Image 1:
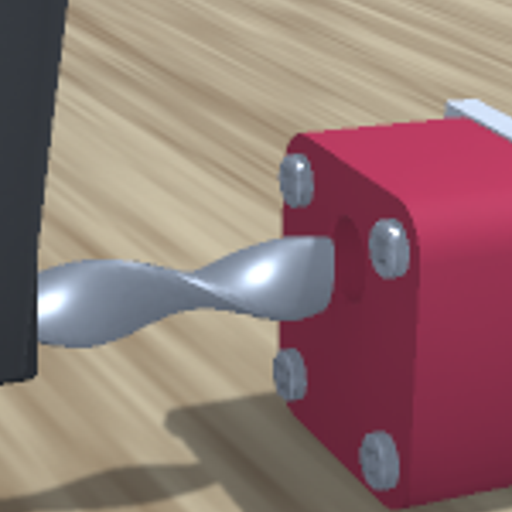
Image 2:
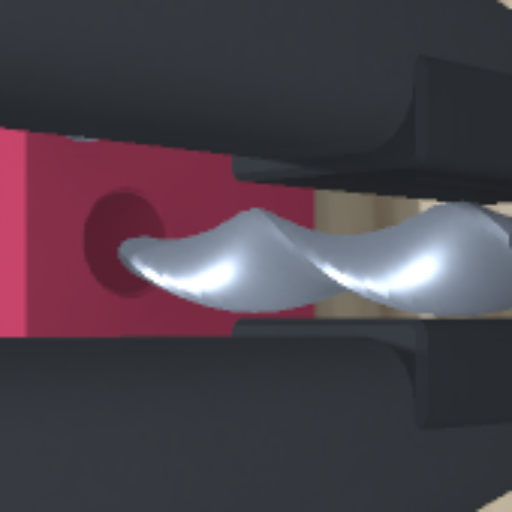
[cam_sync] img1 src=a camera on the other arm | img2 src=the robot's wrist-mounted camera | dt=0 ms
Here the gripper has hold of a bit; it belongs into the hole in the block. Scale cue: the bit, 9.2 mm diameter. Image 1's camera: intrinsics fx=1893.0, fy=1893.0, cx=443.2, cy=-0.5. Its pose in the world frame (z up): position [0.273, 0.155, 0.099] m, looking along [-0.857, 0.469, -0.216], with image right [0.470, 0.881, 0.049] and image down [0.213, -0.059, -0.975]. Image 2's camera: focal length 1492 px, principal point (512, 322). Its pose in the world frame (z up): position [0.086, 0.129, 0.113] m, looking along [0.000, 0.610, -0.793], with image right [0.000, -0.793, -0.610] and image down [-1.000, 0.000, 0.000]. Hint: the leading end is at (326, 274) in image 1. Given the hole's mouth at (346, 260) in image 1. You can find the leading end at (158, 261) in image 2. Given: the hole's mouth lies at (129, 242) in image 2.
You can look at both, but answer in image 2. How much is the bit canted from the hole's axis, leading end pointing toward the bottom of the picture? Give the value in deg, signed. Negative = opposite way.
-1
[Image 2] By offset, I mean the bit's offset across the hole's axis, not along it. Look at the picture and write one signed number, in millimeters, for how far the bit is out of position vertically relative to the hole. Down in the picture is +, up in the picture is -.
+2 mm
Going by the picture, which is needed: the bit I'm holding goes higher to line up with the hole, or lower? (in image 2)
higher
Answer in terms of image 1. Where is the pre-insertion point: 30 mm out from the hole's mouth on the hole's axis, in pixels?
(84, 296)
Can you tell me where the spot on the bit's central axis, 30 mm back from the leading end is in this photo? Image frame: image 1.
(62, 306)
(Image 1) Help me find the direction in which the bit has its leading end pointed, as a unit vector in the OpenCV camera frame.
[0.89, -0.05, 0.45]
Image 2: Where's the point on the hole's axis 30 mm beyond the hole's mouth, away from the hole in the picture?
(366, 230)
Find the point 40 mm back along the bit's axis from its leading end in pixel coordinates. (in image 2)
(491, 257)
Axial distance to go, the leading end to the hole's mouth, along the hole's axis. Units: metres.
0.002 m
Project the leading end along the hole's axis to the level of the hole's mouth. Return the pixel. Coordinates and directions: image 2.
(147, 261)
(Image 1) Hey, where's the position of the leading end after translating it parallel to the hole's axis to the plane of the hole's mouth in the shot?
(338, 272)
